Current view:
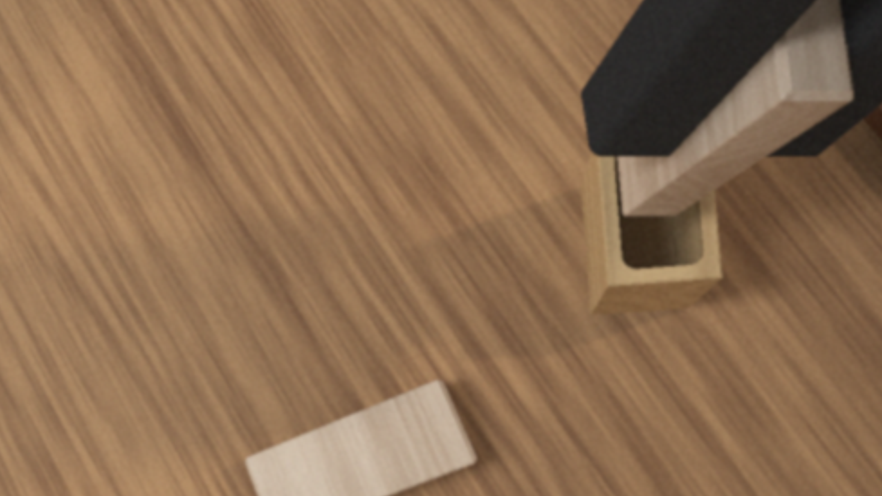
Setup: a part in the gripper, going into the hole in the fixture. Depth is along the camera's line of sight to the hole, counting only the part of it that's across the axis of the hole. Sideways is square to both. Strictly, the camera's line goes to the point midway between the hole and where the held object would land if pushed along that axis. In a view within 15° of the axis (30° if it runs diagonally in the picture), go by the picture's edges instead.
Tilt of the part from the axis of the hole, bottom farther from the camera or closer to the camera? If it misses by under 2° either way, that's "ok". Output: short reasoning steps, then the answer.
Bottom at (642, 166)
30 mm back along its center line: (741, 86)
If it were straight, that would be at (673, 101)
The difference has a component of 41.7 px farther from the camera
At about 7.09 px/mm, that's 41.7 / 7.09 = 5.9 mm
Its tail end leans asin(5.9 / 30) = 11° that way, so its bottom points closer to the camera
Answer: closer

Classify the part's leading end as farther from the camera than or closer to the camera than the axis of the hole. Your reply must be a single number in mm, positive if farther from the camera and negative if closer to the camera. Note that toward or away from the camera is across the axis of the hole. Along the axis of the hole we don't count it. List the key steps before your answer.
Bottom at (642, 166), hole at (658, 205)
Gap along the axis ≈ 6.3 mm
Pushed straight in, it lands at (637, 177)
Its miss has a component of 18.5 px farther from the camera
Scale that way ≈ 5.66 px/mm
Offset = 18.5 / 5.66 = 3.3 mm
Answer: 3.3

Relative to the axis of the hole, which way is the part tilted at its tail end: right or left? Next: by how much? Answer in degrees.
right, 14°

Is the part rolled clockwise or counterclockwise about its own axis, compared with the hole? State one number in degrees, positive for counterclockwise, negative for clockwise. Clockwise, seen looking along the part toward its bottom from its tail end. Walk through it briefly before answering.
Across its bottom, its midline runs from (638, 119) to (647, 214)
Matched to the hole, that would run from (637, 119) to (647, 214)
So it's rolled about 1° clockwise
Answer: -1
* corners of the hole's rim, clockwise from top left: (612, 148), (693, 139), (705, 264), (622, 270)
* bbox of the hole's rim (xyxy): [612, 139, 705, 270]
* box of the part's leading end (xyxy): [615, 119, 670, 214]
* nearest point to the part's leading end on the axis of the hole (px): (664, 195)
